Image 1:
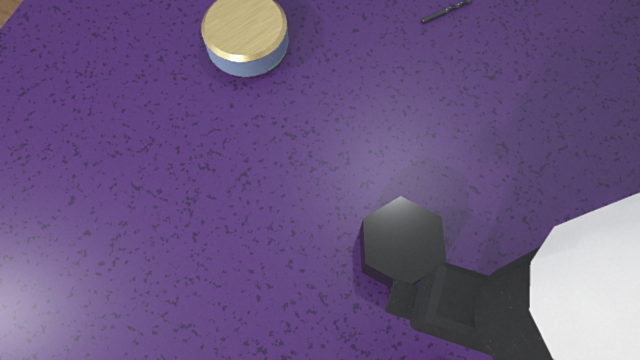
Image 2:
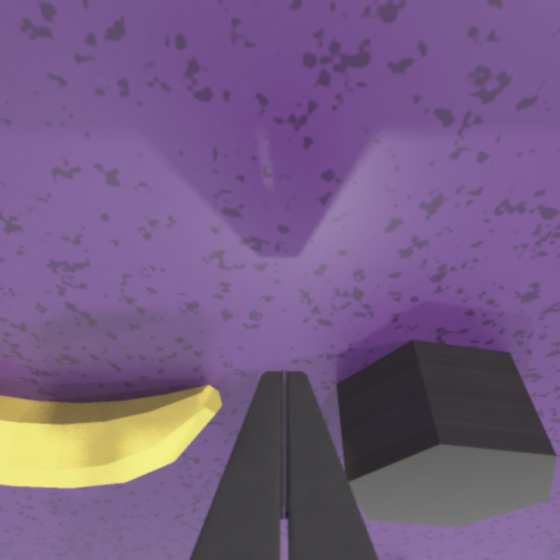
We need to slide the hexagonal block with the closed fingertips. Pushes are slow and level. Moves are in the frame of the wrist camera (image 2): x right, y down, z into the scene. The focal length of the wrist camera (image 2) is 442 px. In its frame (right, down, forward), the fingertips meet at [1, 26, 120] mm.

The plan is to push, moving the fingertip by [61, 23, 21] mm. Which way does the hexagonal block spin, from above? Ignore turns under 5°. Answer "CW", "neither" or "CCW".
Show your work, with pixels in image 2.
The push goes from [284, 375] to [476, 432].
In image 2, it goes mostly right.
The center of mass is at [436, 439]. Projected to the push's height, it's at [444, 470].
The push's line passes above the center of mass.
Pushing right, above the center of mass, turns it clockwise.
Answer: CW
